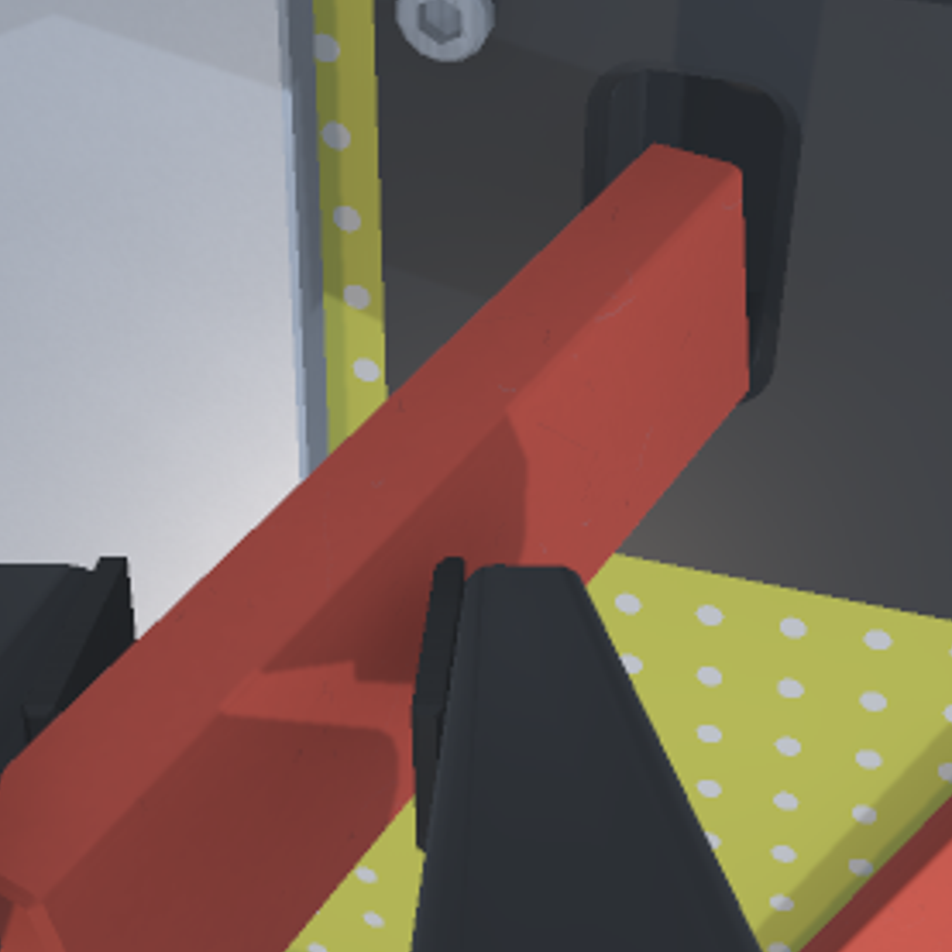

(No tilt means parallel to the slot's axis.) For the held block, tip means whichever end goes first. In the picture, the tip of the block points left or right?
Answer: right
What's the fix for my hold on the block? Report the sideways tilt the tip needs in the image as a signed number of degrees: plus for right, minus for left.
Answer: -15.5°
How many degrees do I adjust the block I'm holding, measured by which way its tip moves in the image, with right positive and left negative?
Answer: -15.5°
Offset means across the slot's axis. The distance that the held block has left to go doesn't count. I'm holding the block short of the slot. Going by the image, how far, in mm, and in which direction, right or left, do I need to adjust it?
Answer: 2 mm, left
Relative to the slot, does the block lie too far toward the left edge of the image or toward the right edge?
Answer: It lies too far toward the right edge.
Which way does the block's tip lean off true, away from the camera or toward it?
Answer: Toward
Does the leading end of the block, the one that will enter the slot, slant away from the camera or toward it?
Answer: toward
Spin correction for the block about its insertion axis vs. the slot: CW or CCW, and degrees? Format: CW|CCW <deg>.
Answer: CW 5.0
